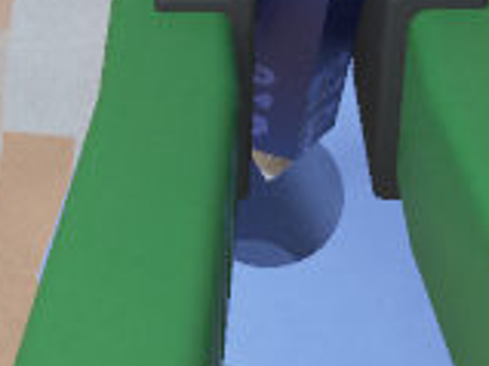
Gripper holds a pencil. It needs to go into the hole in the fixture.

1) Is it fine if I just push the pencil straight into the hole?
Yes. It's lined up and straight, so slide it straight in.
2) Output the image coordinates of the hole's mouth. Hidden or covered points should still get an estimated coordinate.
(266, 192)
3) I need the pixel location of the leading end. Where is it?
(269, 175)
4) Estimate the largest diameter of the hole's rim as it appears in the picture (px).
156
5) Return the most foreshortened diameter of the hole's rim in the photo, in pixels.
146
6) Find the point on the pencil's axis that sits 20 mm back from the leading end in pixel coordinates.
(281, 105)
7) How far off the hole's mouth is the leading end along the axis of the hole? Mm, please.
6.6 mm
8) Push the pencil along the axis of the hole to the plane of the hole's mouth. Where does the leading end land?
(266, 195)
